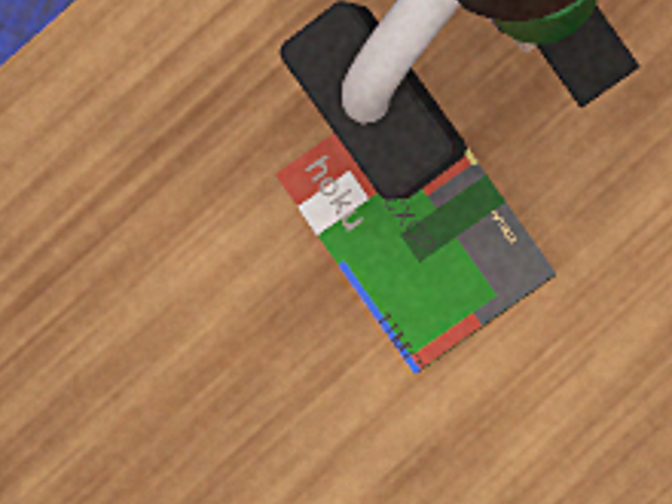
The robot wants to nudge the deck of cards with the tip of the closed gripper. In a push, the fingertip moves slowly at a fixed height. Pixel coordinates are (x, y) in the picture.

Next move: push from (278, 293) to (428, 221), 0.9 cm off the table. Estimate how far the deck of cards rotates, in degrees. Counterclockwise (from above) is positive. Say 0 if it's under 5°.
0
